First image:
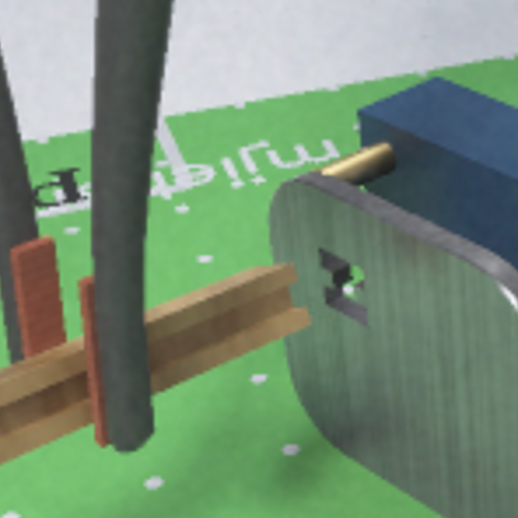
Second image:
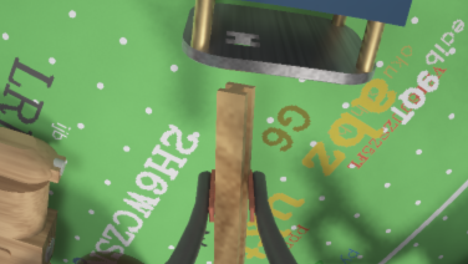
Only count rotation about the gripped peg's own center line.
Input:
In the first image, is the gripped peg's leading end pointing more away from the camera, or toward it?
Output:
away
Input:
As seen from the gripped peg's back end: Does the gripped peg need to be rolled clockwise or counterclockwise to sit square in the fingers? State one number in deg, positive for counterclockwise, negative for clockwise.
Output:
-22
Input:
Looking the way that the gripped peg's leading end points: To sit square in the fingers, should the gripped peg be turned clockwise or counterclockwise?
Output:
clockwise
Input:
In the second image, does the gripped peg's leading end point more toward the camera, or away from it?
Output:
toward
